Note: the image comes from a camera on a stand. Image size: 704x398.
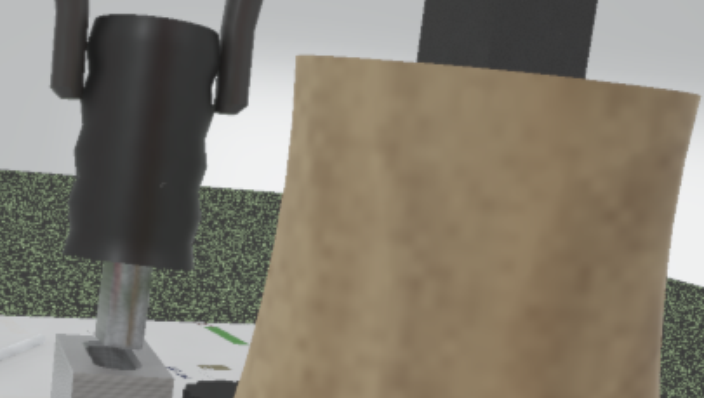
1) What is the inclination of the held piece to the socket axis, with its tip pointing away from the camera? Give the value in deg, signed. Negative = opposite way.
-6

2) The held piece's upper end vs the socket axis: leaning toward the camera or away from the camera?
Away

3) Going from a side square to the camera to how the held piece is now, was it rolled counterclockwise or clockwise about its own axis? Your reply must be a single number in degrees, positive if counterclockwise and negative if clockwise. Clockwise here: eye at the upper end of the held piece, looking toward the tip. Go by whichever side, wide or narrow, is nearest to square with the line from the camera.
7

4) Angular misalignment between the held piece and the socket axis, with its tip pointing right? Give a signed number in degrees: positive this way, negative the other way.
-1

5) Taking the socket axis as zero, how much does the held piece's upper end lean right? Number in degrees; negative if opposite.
1

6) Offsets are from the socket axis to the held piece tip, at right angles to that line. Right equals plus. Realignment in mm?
-1.1 mm

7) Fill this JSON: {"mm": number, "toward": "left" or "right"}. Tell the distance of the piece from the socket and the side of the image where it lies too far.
{"mm": 1.1, "toward": "right"}
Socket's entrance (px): [111, 354]
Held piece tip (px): [118, 342]
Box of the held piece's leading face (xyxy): [95, 335, 141, 349]
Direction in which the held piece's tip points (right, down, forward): [-0.12, 0.99, 0.09]
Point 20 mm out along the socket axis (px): [120, 266]
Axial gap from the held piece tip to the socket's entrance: 3.3 mm
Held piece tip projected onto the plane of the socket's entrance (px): [116, 356]
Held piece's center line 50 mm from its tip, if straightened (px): [140, 113]
